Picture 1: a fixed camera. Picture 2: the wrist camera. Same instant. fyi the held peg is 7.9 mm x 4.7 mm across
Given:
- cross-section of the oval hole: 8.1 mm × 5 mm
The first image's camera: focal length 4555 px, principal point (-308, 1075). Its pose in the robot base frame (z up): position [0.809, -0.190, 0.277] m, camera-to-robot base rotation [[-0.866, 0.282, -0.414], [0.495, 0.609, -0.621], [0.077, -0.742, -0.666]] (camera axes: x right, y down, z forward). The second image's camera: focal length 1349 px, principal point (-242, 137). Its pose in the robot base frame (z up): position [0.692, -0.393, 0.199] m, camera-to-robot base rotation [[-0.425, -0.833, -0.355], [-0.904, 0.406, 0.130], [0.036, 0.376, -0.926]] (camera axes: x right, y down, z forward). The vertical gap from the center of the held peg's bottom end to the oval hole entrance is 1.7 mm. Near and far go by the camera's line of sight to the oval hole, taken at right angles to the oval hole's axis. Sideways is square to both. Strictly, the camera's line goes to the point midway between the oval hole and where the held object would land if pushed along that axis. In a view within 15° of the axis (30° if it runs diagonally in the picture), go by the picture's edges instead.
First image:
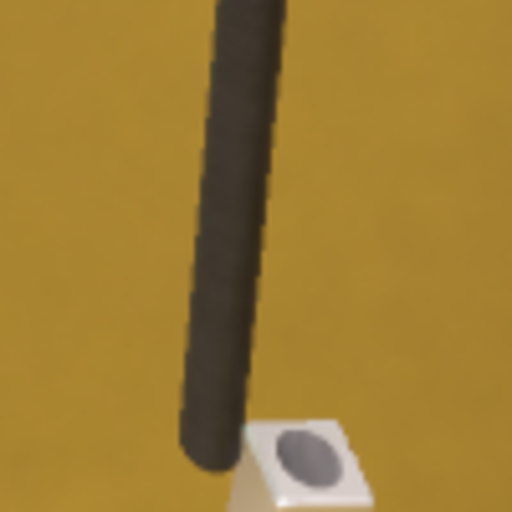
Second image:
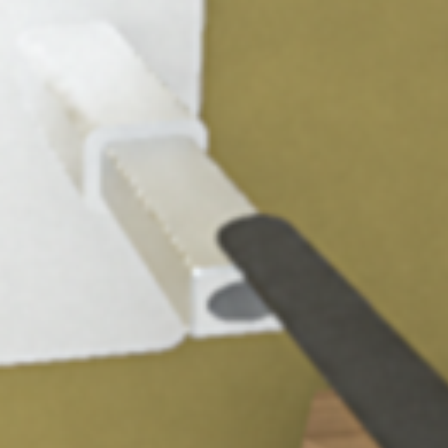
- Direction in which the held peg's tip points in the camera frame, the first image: [0.01, 0.69, 0.72]

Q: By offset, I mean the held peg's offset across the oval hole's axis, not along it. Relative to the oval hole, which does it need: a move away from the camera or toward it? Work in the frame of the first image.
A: away

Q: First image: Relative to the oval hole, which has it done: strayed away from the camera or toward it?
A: toward
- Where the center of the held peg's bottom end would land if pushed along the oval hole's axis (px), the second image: (248, 227)
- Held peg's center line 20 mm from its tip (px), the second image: (332, 322)
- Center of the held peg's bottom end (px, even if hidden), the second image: (255, 235)
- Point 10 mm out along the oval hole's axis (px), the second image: (286, 353)

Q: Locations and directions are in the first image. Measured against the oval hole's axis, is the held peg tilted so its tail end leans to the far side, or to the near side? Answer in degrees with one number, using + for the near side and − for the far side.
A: 5.1

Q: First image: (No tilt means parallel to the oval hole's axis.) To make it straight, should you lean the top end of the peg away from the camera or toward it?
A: away
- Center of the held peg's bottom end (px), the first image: (209, 445)
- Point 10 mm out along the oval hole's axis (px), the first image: (331, 348)
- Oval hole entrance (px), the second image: (247, 301)

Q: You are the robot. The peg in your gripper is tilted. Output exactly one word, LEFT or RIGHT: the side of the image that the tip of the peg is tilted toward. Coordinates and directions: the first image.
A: RIGHT

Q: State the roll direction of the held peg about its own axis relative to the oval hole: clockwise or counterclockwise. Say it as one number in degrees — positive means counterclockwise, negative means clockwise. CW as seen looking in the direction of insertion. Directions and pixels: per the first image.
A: -3.0

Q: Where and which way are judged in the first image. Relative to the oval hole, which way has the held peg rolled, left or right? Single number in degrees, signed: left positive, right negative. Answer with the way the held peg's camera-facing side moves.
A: 3.0
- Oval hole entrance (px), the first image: (309, 458)
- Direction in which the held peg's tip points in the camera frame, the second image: [0.03, -0.29, 0.96]
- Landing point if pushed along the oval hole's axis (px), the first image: (206, 464)
